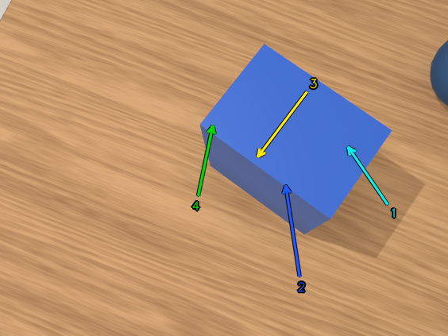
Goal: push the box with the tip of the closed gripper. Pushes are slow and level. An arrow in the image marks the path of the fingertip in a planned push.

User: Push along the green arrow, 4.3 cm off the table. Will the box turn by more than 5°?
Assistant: Yes
